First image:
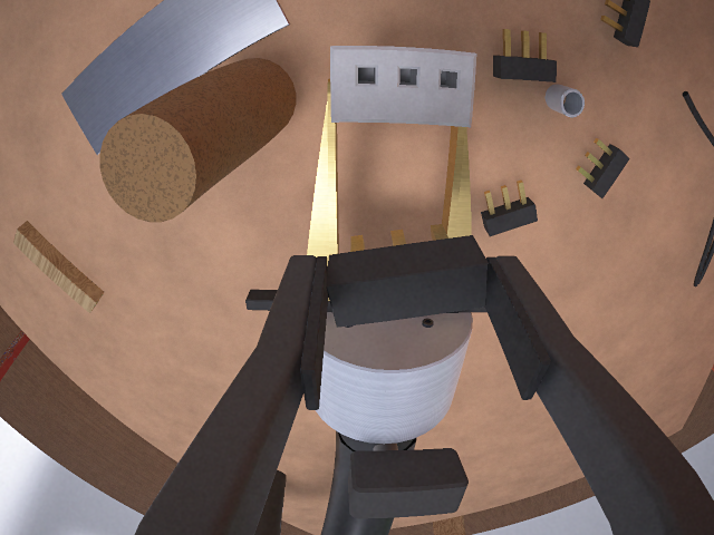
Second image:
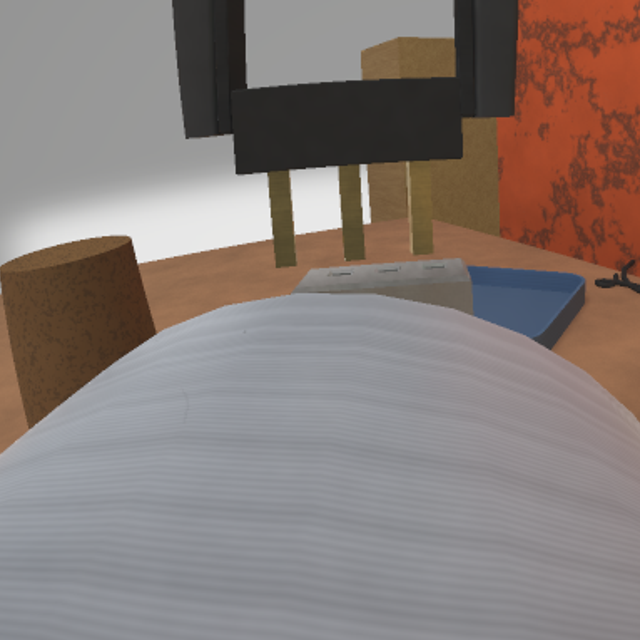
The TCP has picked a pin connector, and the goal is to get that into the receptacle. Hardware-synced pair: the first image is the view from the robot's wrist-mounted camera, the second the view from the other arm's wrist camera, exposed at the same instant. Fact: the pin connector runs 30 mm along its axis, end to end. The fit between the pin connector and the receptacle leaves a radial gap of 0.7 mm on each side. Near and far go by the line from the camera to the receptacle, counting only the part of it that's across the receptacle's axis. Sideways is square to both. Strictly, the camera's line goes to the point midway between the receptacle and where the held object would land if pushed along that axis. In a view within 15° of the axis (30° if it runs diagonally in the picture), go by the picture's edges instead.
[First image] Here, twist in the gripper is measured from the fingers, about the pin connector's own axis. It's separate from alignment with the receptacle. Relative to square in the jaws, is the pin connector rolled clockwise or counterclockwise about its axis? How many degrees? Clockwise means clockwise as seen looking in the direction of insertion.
Counterclockwise, 9.4°
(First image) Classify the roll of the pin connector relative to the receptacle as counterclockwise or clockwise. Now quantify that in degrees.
Counterclockwise, 9.4°
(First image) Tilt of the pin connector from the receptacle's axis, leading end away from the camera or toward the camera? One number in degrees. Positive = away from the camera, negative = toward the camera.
-1.5
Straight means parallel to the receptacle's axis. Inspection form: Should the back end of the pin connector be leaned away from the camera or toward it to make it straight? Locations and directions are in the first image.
The back end should be leaned 1.5° toward the camera.
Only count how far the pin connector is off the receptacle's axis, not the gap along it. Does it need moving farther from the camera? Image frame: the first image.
No.
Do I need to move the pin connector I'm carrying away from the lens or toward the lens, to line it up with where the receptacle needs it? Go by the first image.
I need to move it toward the lens.
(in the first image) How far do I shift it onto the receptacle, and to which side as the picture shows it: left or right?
21.0 mm to the right
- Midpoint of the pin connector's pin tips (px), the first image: (397, 235)
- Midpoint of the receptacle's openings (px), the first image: (408, 77)
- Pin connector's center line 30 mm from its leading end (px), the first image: (410, 297)
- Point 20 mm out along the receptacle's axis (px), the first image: (418, 80)
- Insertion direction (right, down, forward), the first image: [0.02, -0.53, 0.85]
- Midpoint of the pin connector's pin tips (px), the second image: (354, 258)
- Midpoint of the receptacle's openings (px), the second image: (387, 269)
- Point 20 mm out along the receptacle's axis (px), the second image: (381, 190)
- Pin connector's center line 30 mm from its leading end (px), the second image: (345, 85)
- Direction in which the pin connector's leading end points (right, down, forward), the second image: [0.03, 0.95, 0.31]
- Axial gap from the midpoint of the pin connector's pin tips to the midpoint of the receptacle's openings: 11.8 mm
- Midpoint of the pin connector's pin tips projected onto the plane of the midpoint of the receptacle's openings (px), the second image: (361, 322)
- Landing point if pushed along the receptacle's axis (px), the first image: (394, 218)
